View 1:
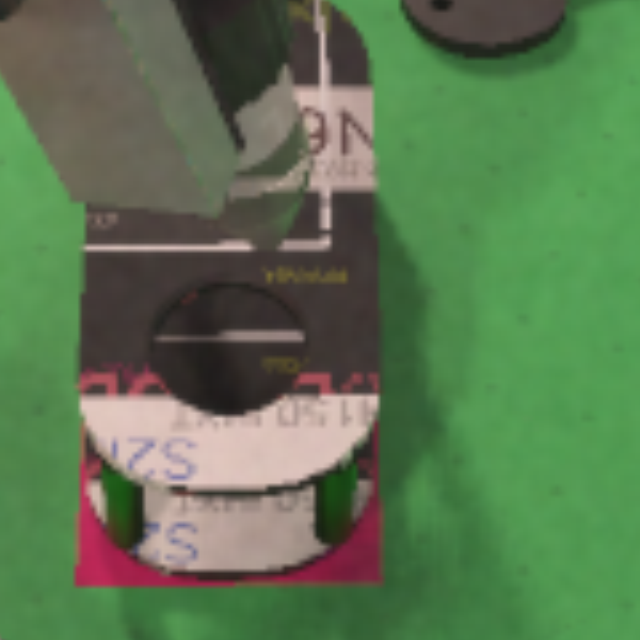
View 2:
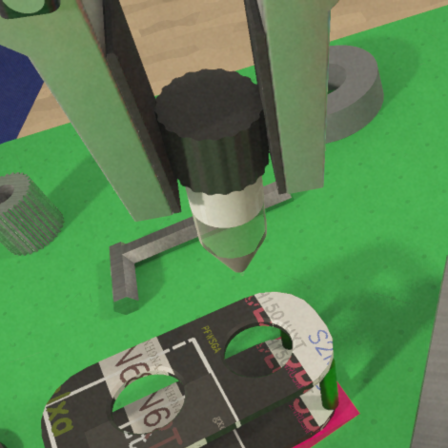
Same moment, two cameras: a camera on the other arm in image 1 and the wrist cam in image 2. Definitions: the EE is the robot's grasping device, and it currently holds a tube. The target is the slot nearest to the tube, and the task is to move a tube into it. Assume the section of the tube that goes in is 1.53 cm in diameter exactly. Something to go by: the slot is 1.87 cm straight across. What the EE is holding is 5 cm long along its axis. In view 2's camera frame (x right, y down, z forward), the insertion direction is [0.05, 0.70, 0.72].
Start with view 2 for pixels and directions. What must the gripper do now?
Swing the tube's tail end 11.1 degrees farther from the camera, pivoting on its tip. Move the tube 5 mm closer to the camera. Then slide it straight in.
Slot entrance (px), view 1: (229, 344)
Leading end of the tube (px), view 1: (268, 237)
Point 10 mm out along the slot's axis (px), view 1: (229, 301)
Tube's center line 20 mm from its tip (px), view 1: (233, 136)
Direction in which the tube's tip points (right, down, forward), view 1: [0.15, 0.66, 0.74]
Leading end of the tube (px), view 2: (239, 266)
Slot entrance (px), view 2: (258, 346)
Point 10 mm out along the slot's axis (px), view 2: (252, 322)
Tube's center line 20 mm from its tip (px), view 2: (229, 212)
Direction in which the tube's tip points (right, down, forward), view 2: [-0.03, 0.56, 0.83]
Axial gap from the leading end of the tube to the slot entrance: 26 mm
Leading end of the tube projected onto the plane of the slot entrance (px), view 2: (255, 333)
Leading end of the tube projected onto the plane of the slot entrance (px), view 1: (266, 353)
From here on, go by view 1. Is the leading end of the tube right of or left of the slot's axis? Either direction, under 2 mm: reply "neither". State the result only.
Right
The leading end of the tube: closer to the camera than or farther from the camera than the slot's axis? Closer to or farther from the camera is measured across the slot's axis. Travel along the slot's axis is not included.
Closer
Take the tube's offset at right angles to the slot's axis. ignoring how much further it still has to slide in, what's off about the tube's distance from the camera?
it's too close
